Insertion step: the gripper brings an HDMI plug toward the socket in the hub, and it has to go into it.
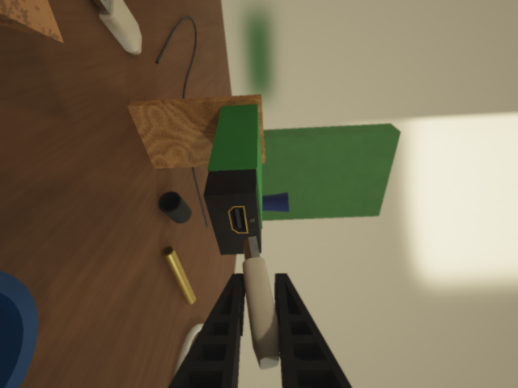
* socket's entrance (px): [238, 220]
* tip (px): [249, 248]
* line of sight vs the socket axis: 50°
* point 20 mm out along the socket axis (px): [234, 267]
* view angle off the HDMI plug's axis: 57°
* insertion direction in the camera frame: [-0.01, -0.70, 0.72]
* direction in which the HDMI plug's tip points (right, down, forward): [-0.17, -0.69, 0.70]
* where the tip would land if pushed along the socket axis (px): [250, 224]
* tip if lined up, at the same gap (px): [236, 244]
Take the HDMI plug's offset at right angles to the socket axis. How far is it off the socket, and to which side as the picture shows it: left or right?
4.8 mm to the right
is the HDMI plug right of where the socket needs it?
yes
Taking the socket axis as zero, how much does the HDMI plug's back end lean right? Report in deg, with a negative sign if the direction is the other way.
10
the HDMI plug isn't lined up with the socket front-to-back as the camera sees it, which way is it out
back, away from the camera
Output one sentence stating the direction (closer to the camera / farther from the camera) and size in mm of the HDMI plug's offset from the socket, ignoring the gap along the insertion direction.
The HDMI plug is 2.2 mm farther from the camera.
